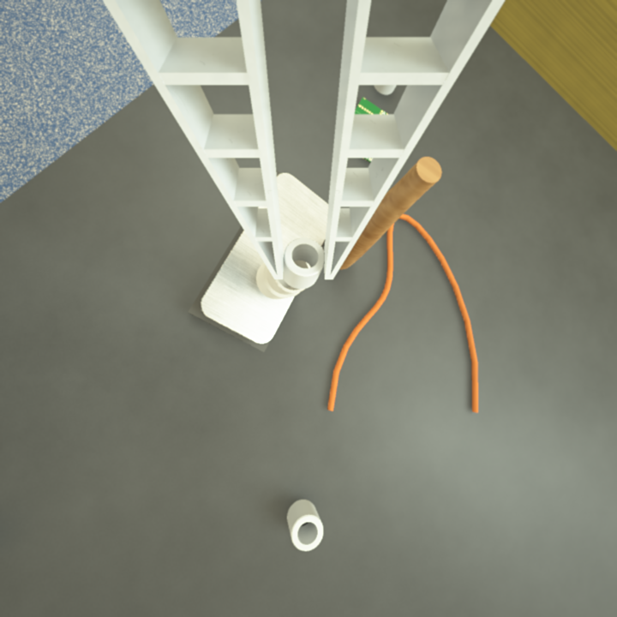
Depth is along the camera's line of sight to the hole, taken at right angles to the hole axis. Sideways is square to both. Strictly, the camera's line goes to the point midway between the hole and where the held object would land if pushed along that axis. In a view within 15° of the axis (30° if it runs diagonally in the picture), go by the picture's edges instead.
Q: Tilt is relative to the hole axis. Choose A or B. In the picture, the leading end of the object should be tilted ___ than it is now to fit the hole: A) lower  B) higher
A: B

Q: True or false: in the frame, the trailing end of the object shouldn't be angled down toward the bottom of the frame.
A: False

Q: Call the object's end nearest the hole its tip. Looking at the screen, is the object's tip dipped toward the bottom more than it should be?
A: Yes

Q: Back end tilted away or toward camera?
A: toward

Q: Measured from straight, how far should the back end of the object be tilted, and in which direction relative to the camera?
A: 7.3°, away from the camera

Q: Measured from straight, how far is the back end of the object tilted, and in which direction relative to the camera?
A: 7.3°, toward the camera
